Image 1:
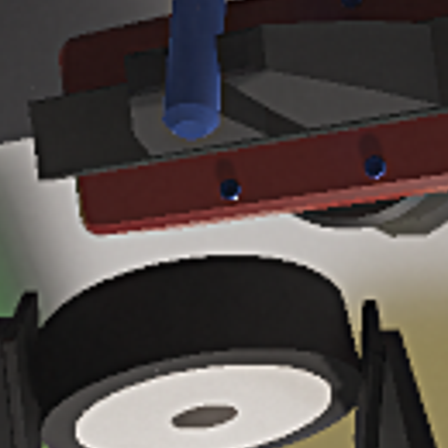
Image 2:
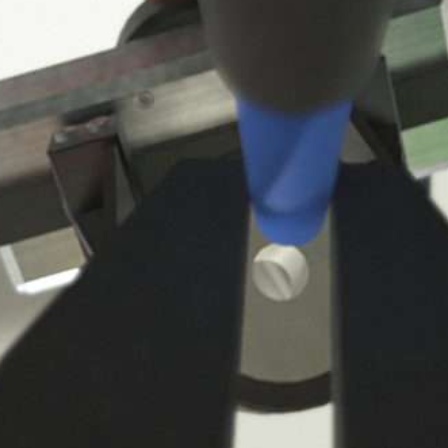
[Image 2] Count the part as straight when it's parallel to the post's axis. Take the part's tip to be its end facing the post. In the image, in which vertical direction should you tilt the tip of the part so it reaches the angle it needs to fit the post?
Down
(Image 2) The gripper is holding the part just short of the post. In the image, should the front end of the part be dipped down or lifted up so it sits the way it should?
down
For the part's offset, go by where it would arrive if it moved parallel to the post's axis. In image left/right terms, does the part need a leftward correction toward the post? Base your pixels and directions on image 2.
No
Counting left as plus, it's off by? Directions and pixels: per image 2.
1.4 mm
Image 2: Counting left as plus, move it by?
-1.4 mm
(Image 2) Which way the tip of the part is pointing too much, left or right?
It points too much to the right.
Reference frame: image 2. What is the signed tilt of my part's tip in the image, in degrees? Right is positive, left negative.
12°
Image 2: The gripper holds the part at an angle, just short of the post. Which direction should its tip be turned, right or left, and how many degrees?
Left, 12 degrees
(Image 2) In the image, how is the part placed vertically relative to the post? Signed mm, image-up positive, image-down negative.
-2.2 mm
